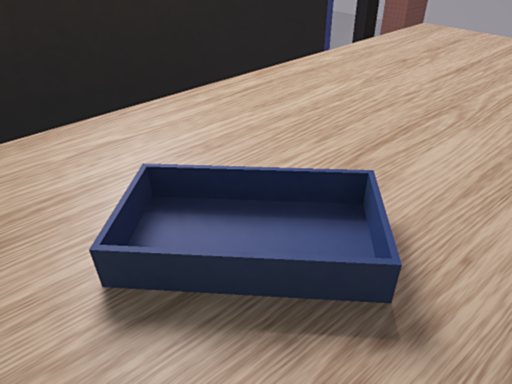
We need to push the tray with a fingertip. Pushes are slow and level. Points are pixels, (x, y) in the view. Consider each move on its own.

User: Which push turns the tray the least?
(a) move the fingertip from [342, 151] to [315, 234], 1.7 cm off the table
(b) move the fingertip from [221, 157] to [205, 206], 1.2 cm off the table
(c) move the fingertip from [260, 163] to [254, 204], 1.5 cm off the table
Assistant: (c)

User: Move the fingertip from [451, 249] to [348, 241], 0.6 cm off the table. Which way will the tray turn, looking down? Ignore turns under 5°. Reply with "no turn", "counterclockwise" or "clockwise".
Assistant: no turn

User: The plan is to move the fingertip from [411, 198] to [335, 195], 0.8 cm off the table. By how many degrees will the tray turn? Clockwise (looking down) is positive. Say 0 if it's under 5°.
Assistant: -10

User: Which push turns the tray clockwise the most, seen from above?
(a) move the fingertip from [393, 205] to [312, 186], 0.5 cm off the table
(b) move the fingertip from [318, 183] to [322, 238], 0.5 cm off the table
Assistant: (b)

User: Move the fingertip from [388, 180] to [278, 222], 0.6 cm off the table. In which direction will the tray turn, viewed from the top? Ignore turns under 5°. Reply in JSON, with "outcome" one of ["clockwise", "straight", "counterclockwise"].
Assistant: {"outcome": "clockwise"}
